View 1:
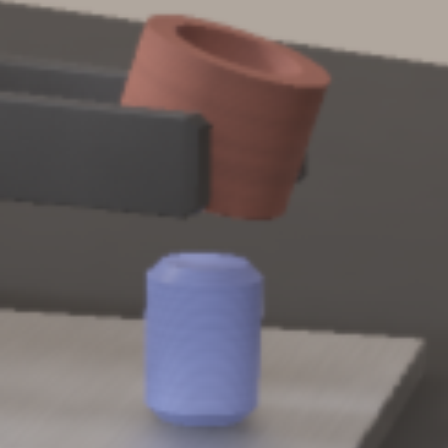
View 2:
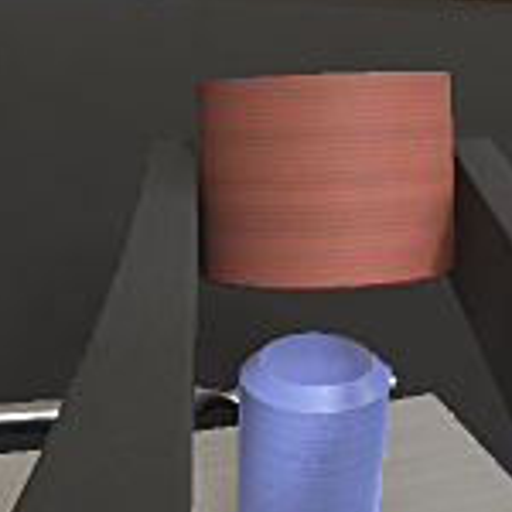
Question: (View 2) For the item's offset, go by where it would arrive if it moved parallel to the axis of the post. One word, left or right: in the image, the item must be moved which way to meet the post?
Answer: left
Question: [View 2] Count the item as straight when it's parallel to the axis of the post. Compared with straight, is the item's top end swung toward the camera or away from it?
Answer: The top end is swung away from the camera.
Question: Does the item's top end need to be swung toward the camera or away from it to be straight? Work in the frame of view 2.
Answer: The top end needs to be swung toward the camera.
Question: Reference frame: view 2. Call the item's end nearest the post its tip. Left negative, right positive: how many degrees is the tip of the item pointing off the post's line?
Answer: 4°
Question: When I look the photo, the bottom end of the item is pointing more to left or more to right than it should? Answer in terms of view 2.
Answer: right
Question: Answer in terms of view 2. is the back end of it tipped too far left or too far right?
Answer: left
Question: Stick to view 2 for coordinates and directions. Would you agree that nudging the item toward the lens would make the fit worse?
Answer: Yes
